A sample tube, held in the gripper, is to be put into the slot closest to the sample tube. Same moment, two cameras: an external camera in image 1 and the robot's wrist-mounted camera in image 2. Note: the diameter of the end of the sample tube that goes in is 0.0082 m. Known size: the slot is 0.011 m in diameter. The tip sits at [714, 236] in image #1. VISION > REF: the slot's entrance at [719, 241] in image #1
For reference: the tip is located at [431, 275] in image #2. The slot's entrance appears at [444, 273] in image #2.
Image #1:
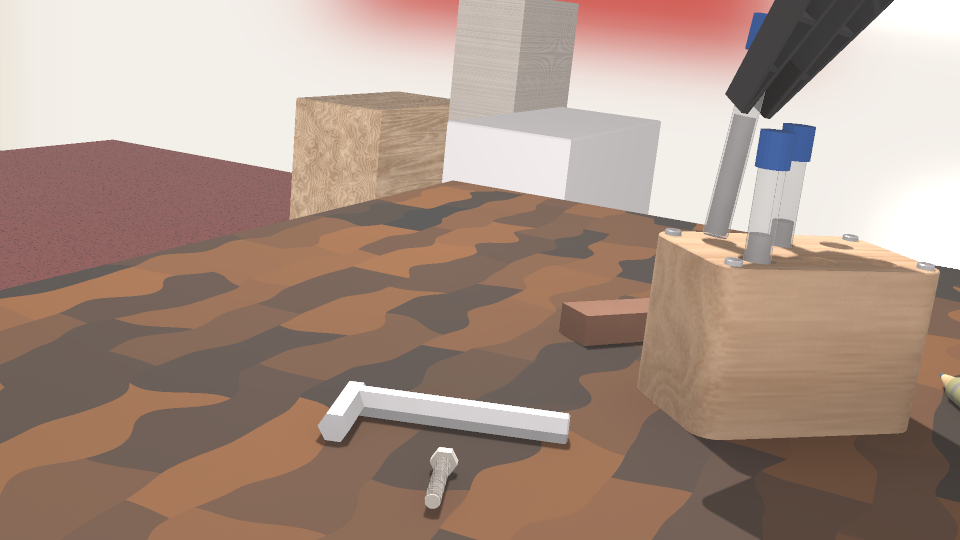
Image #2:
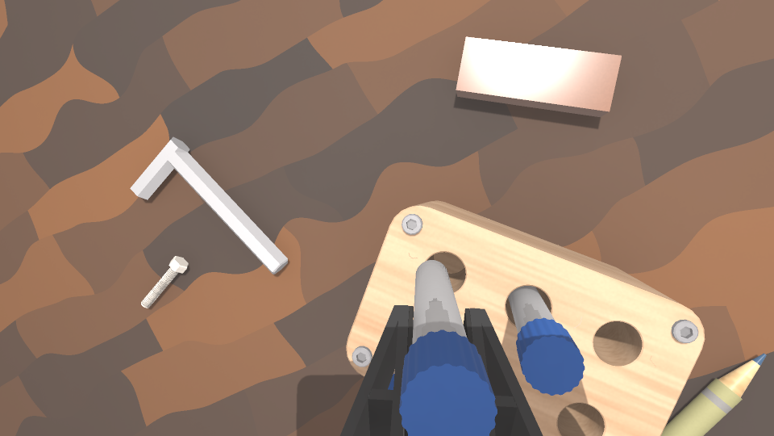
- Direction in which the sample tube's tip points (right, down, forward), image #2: [0.07, -0.08, 0.99]
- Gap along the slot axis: 0.0021 m
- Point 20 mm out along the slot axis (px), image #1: [729, 180]
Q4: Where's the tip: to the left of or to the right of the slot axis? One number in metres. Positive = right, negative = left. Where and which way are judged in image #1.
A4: -0.0017
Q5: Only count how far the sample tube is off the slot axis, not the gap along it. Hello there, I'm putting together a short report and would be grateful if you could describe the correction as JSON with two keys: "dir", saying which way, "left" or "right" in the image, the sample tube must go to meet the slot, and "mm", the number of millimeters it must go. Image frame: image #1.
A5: {"dir": "right", "mm": 1.7}
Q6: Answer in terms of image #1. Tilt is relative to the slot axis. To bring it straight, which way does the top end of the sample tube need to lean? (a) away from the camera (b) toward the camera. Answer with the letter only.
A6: b
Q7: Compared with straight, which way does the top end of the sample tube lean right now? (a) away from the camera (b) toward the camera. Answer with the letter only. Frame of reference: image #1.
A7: a
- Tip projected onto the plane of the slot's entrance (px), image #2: [432, 273]
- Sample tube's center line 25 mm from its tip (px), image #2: [434, 300]
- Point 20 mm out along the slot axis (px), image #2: [437, 290]
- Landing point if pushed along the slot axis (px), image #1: [713, 242]
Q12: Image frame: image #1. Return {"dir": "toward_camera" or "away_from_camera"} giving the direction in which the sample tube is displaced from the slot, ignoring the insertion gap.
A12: {"dir": "toward_camera"}
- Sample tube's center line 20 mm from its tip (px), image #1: [730, 174]
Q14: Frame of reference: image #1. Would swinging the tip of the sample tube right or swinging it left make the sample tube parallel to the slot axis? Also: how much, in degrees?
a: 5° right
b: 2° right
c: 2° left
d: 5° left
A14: a
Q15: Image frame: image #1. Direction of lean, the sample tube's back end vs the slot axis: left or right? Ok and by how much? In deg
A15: 5° right
